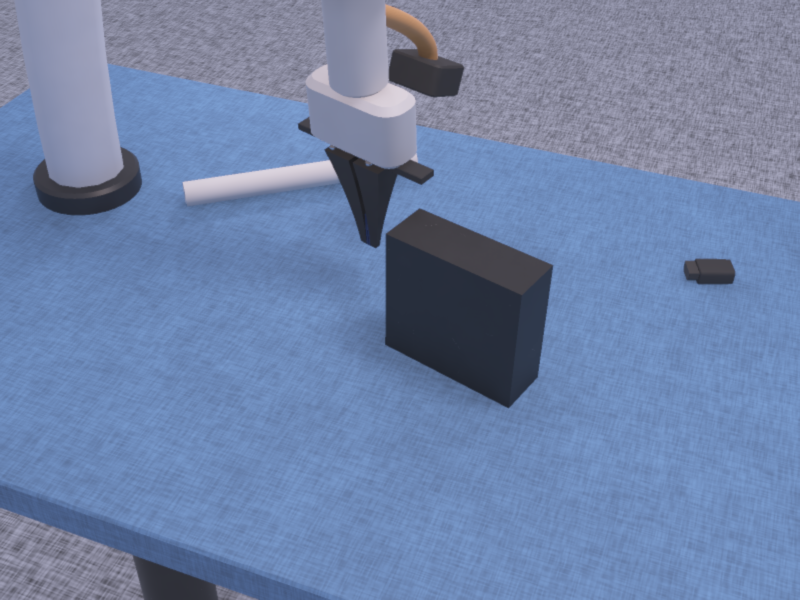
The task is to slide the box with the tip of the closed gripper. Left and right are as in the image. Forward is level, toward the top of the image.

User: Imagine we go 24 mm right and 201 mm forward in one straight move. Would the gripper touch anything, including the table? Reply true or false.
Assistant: false
